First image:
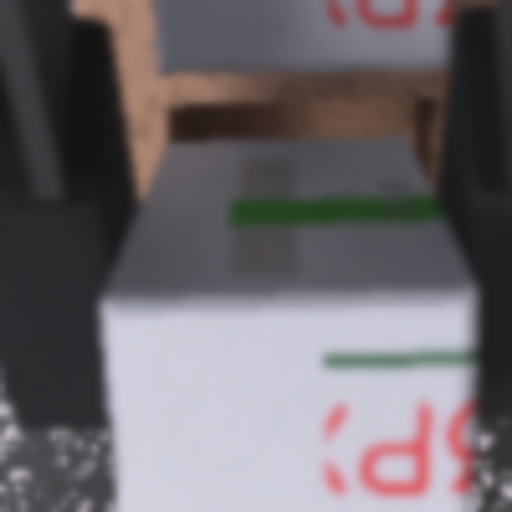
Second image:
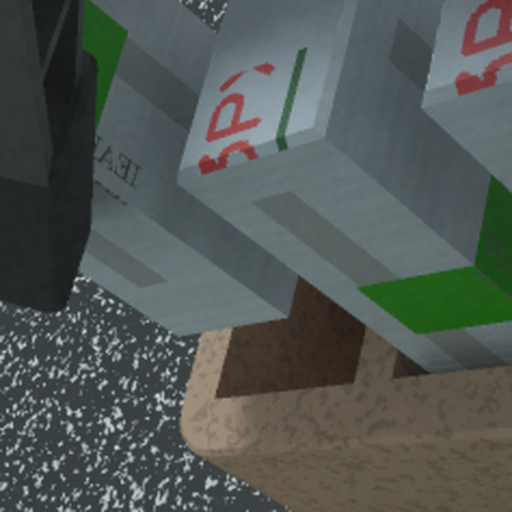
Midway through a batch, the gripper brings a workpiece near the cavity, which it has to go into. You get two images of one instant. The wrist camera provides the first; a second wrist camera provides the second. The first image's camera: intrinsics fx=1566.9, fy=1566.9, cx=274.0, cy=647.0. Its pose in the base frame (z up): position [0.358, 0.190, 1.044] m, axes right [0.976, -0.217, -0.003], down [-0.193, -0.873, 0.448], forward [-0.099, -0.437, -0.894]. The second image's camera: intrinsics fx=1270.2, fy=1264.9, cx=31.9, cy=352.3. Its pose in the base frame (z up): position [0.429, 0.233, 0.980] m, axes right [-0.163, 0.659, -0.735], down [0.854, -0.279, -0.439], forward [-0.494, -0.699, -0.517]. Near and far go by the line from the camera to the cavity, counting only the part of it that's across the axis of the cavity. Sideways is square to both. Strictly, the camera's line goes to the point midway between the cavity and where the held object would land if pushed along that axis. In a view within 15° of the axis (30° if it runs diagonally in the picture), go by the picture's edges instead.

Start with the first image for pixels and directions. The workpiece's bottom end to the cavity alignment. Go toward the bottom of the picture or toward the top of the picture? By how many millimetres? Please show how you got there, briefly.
Tip at (287, 223), cavity at (301, 202)
Gap along the axis ≈ 7.6 mm
Pushed straight in, it lands at (287, 206)
Its miss has a component of 4.1 px toward the bottom of the picture
Scale that way ≈ 10.96 px/mm
Offset = 4.1 / 10.96 = 0.4 mm
=> 0.4 mm up
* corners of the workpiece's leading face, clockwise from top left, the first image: (174, 149), (397, 143), (396, 294), (182, 300)
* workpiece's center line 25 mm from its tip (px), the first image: (289, 292)
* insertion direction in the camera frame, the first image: [0.00, -0.45, 0.89]
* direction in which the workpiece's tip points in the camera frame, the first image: [0.00, -0.45, 0.89]
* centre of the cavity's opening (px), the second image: (305, 285)
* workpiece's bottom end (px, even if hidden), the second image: (258, 239)
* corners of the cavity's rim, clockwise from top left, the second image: (264, 203), (401, 167), (354, 383), (214, 399)
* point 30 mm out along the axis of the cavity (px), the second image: (100, 132)
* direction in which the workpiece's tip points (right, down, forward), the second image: [0.73, 0.44, 0.52]
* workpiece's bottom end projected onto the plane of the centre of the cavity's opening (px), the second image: (305, 275)
